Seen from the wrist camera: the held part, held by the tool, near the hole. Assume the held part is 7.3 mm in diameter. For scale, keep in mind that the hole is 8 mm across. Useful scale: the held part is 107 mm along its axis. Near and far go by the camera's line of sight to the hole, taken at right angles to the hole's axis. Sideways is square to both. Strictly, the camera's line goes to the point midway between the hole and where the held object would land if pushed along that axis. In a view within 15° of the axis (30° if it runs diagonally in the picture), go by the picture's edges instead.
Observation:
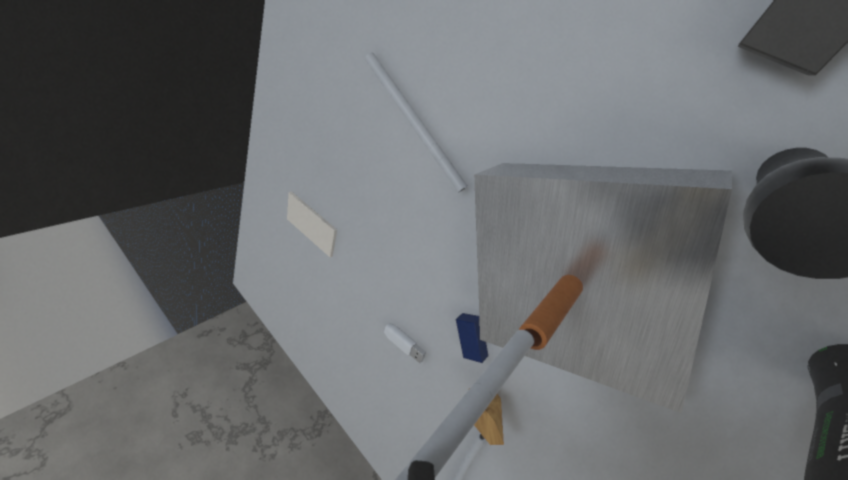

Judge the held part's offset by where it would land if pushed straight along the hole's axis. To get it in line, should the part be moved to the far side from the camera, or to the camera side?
To the far side from the camera, 2.2 mm.
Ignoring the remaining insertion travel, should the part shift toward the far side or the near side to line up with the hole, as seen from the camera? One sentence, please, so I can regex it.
It should shift toward the far side.
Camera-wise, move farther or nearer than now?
Farther
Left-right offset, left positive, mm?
1.9 mm
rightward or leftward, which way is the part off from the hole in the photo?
leftward
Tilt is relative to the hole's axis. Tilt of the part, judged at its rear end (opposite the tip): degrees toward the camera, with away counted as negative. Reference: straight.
-3°
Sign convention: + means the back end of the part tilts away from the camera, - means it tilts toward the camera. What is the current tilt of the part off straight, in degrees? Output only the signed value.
+3
